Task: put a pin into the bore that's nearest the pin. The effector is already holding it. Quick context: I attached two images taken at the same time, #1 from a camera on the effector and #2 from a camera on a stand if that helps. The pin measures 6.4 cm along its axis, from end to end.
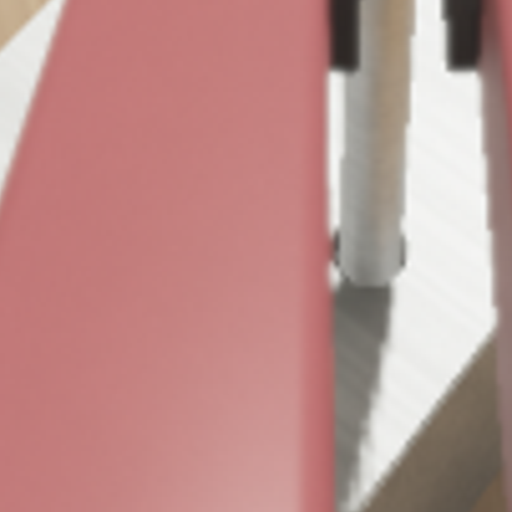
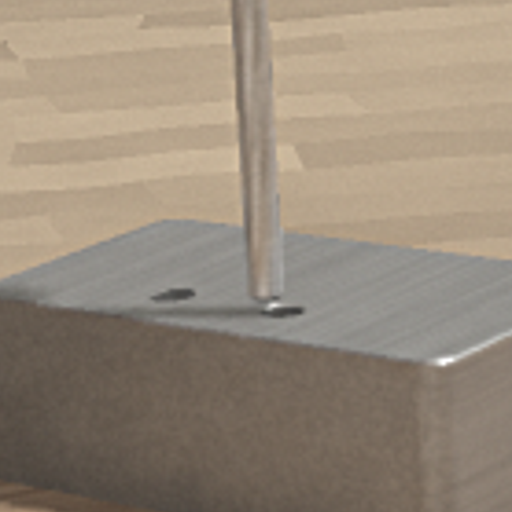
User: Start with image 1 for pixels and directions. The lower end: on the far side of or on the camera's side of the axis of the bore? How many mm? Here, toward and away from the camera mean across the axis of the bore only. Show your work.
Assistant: Image 1: lower end at (369, 261), bore at (369, 249)
Image 2: lower end at (266, 297), bore at (282, 311)
Let g be the gap along the axis, d the offset away from image 1's camera, and s the offset to the right in image 1
s ≈ 0.1 mm
In image 1 it looks -0.7 mm out along the axis: 0.49 g + 0.87 d = -0.7
In image 2 it looks 1.6 mm out along the axis: 0.96 g - 0.01 d - 0.27 s = 1.6
Solving: g = 1.7 mm, d = -1.7 mm
Final answer: Camera's side, 1.7 mm
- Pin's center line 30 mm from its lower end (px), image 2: (250, 28)
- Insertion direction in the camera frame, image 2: [0.07, 0.94, 0.32]
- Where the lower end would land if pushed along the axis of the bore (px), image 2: (266, 312)
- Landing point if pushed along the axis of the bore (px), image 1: (369, 275)
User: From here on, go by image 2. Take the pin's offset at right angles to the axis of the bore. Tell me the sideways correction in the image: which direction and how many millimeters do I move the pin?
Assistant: Right, 1.7 mm
